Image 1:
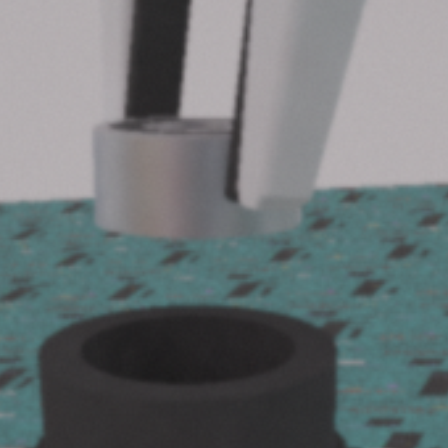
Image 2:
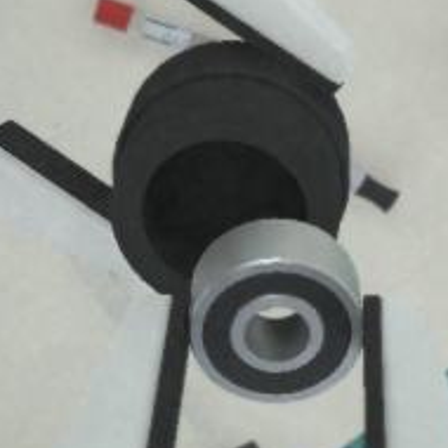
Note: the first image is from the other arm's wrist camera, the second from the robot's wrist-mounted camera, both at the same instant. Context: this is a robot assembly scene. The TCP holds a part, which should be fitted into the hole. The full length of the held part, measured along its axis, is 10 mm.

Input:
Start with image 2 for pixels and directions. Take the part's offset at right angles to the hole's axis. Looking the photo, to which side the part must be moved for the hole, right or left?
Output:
Left
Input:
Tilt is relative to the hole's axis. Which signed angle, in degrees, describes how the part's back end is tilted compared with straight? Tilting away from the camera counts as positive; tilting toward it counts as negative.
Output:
+2°
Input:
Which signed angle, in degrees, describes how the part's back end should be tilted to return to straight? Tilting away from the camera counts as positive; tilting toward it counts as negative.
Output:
-2°
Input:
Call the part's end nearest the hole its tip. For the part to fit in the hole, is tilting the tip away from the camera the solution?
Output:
Yes
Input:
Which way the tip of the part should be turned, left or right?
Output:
It should be turned to the right.
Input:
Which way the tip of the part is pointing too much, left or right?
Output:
It points too much to the left.
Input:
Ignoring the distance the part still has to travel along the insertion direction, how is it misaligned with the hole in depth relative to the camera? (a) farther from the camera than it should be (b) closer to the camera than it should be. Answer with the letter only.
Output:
a
